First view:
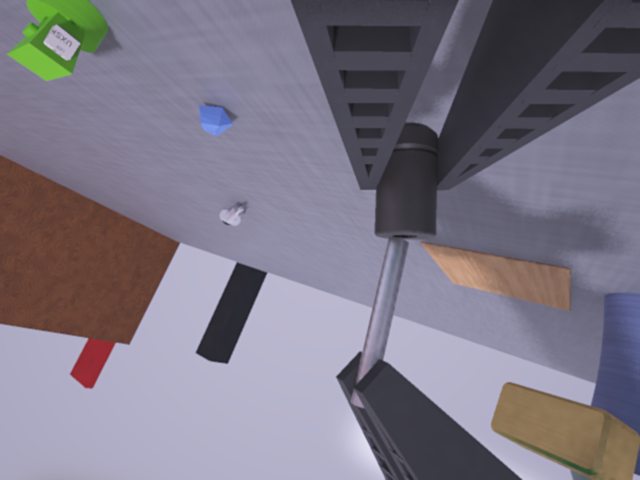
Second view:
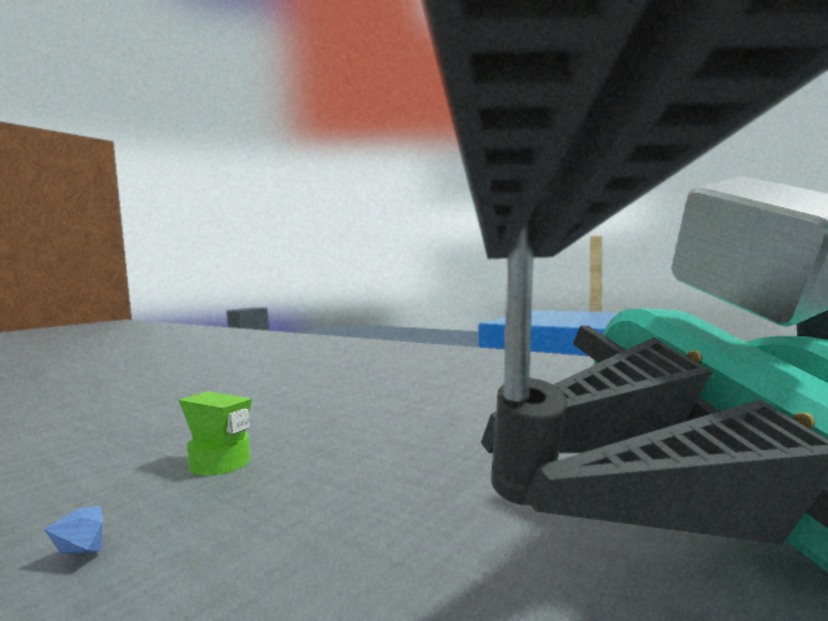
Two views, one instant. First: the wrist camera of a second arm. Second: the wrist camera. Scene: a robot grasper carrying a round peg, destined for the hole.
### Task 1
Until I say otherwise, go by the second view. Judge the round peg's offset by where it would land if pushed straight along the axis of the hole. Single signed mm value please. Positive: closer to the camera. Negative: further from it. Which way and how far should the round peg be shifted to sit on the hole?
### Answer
-1.9
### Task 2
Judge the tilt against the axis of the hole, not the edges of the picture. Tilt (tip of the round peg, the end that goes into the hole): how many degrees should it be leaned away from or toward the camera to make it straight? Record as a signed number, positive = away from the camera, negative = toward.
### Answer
12°
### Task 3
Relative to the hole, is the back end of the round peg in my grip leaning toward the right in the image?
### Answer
No
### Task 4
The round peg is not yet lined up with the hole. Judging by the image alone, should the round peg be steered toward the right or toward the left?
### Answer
Toward the right
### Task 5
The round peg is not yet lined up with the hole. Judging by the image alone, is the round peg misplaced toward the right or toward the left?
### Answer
Toward the left
